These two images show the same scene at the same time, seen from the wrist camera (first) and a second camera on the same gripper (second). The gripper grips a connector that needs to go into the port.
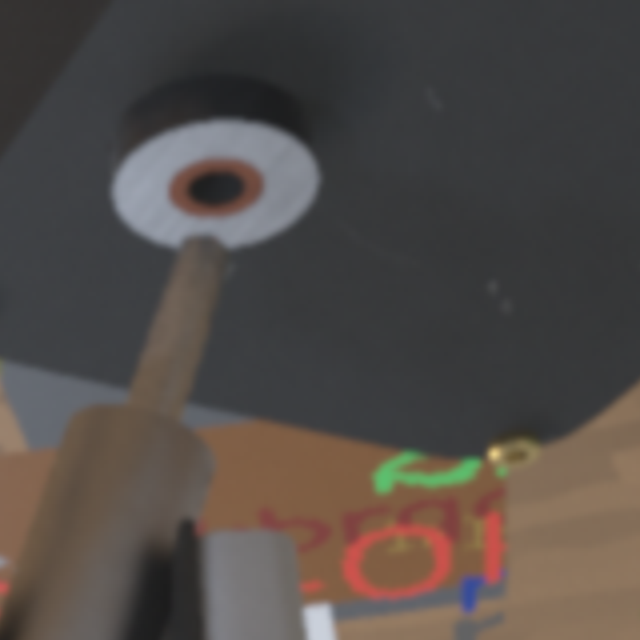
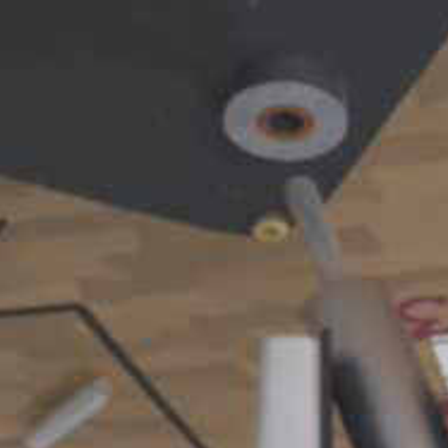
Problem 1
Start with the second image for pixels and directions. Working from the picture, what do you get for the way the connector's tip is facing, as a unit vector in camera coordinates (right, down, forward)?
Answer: [-0.33, -0.69, 0.64]
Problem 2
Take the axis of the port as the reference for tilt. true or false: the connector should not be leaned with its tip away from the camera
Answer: true
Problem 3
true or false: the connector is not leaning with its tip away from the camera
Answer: false
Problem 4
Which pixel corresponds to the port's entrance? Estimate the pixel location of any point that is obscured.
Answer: (285, 122)
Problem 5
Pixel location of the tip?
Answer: (297, 184)
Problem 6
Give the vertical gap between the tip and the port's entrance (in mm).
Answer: 7.6
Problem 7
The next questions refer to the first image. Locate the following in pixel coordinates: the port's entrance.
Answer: (216, 188)
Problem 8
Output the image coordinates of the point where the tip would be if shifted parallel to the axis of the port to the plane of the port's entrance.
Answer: (199, 165)
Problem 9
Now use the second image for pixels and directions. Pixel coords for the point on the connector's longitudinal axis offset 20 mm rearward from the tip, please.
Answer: (349, 315)
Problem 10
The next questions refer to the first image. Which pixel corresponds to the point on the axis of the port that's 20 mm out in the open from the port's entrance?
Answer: (238, 408)
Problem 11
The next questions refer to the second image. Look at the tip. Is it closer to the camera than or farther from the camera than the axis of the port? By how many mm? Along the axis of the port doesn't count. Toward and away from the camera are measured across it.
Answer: 2.7 mm farther
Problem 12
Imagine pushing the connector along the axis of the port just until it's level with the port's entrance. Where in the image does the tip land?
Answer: (298, 136)
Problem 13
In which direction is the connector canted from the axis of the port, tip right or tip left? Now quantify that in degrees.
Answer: 19° left
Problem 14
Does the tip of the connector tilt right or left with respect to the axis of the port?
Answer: Left
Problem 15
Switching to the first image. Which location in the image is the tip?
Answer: (207, 245)
